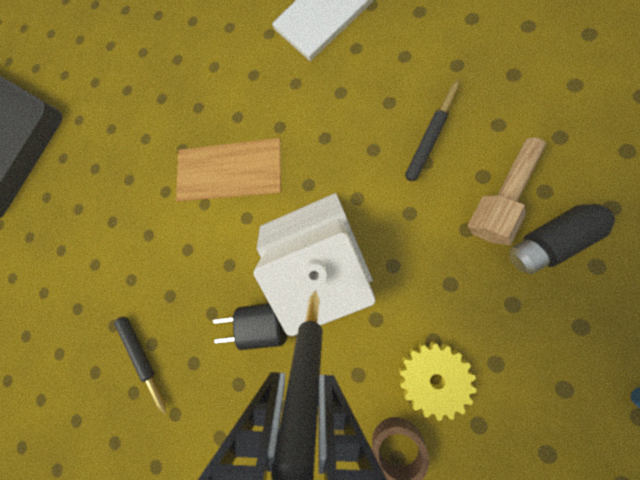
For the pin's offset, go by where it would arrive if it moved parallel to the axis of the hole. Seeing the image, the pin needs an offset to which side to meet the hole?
The left
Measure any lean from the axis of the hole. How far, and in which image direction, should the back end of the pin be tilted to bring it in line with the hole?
3° to the right
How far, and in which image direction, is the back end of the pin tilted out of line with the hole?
3° to the left
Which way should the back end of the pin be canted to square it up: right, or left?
It should be canted right.
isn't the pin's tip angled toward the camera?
yes
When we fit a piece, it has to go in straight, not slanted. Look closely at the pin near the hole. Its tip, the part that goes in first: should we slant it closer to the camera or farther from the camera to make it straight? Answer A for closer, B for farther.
B
